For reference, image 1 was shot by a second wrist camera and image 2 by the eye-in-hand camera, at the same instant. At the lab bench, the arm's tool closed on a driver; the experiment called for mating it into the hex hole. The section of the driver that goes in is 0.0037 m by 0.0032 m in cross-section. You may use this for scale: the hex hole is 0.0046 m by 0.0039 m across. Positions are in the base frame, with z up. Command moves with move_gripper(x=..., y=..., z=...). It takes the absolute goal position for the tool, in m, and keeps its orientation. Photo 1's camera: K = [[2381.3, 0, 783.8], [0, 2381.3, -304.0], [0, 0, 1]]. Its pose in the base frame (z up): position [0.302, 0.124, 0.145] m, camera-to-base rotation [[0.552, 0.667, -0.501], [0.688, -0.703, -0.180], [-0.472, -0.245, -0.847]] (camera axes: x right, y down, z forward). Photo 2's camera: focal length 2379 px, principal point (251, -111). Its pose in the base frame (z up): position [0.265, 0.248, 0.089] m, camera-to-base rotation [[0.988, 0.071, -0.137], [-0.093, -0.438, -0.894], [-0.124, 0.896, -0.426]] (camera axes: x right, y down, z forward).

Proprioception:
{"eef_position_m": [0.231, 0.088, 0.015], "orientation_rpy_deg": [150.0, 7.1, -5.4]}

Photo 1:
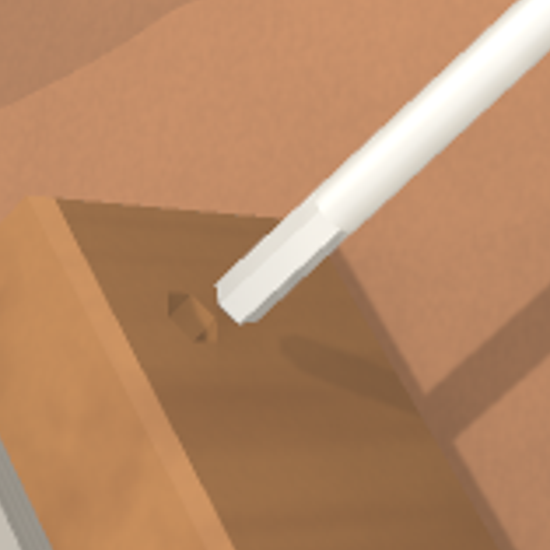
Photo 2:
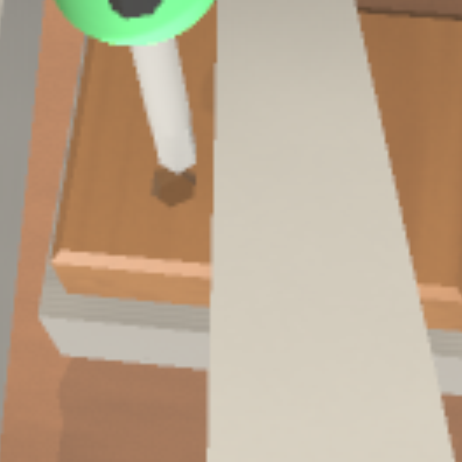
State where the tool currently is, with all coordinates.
[0.231, 0.088, 0.015]
